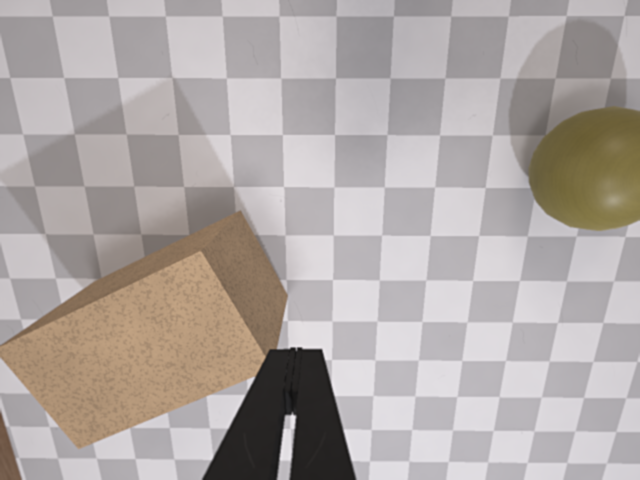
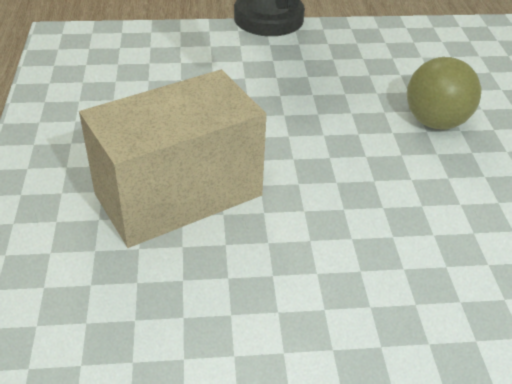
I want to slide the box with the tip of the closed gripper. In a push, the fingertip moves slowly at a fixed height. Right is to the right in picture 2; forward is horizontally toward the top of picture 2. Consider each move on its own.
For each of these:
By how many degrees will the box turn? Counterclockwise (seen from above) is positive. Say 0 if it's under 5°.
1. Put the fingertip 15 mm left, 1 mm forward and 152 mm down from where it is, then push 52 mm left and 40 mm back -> 0
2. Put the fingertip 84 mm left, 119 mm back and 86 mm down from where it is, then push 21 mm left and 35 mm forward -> -18
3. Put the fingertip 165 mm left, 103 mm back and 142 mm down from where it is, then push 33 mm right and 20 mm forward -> 0
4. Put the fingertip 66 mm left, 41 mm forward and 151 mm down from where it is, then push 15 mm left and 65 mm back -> -17
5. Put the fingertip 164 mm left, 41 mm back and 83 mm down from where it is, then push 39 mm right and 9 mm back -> 11
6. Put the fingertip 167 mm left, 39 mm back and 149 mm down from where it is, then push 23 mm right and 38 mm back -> 25
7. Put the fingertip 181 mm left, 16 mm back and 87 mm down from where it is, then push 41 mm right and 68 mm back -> 25
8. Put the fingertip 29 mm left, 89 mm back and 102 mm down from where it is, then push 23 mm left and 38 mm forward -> 19
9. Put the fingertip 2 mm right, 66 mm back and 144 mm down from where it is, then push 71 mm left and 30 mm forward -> 36
